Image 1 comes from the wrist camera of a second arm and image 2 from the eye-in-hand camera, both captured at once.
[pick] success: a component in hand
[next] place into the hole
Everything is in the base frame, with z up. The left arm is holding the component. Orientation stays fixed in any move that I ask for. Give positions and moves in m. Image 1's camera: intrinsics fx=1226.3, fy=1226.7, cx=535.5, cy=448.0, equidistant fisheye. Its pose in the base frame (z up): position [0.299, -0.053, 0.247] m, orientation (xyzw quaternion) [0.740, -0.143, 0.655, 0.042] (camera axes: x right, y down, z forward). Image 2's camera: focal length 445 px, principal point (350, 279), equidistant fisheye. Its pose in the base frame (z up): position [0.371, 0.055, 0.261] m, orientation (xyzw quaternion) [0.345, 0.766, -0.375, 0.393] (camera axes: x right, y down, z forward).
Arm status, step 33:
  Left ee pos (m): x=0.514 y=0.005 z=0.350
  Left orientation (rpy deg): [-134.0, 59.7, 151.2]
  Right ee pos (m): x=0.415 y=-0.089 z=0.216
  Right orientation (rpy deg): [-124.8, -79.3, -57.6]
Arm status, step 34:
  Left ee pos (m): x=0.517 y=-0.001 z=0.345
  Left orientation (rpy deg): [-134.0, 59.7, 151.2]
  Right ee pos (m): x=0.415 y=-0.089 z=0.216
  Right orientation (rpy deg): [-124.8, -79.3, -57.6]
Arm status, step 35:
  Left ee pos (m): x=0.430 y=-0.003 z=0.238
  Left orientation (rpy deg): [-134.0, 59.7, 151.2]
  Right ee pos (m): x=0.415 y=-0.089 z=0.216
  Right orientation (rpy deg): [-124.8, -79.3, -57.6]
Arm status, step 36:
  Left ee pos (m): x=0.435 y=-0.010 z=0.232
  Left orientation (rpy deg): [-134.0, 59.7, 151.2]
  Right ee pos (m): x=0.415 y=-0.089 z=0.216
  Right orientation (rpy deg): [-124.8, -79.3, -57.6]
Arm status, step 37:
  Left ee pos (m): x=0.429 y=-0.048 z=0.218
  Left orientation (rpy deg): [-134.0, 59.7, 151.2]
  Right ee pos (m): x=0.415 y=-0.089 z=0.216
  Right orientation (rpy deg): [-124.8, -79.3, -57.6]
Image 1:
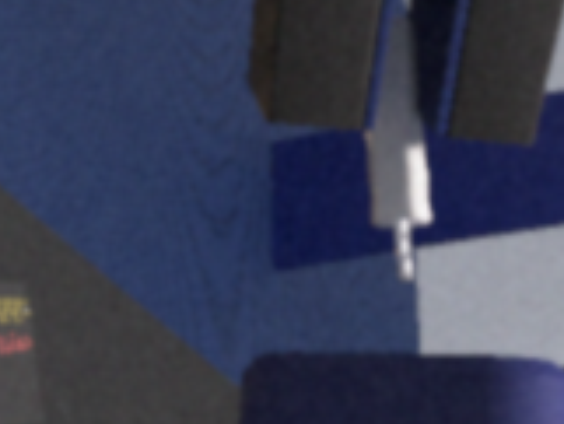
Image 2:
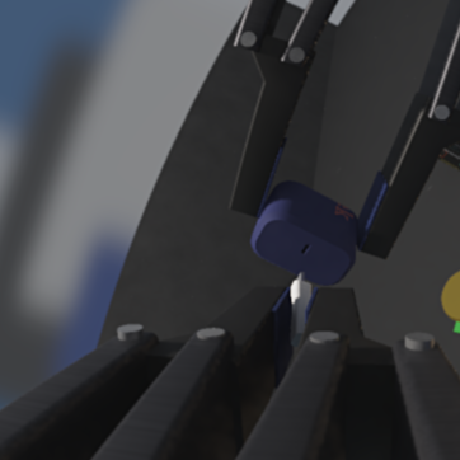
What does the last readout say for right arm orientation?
[-124.8, -79.3, -57.6]
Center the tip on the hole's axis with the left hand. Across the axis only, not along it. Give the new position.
x=0.425 y=-0.047 z=0.219
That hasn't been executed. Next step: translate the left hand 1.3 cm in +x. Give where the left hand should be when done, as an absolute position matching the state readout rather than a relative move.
x=0.442 y=-0.048 z=0.218
